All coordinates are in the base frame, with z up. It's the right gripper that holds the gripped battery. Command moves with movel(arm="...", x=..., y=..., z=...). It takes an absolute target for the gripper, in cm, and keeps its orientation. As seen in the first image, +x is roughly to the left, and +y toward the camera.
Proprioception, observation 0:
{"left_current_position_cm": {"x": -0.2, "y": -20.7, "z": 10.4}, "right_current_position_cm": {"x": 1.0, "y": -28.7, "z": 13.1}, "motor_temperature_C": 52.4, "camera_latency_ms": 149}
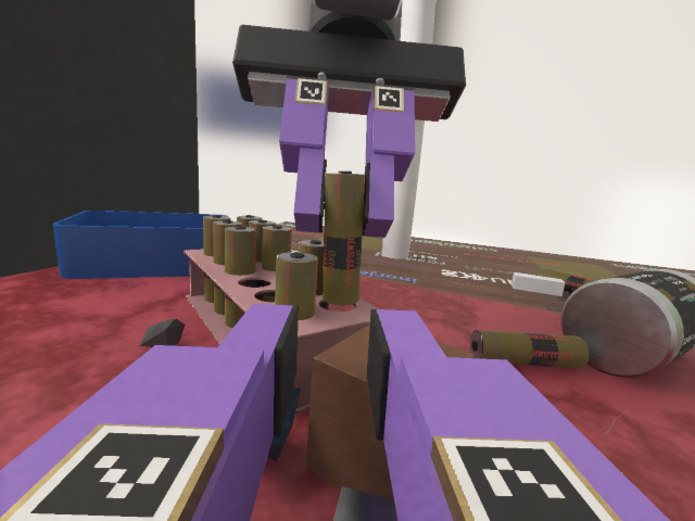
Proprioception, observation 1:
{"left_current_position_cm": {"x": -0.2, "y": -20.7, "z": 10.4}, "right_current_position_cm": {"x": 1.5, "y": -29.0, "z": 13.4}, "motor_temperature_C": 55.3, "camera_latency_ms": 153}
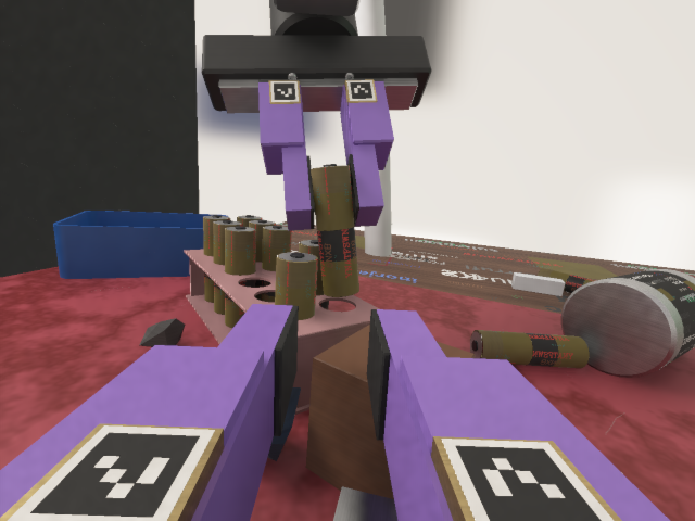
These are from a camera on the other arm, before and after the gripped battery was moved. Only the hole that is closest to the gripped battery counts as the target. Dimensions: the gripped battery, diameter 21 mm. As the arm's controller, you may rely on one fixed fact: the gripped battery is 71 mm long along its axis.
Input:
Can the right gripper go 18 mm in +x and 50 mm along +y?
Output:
movel(arm="right", x=3.3, y=-24.0, z=13.4)
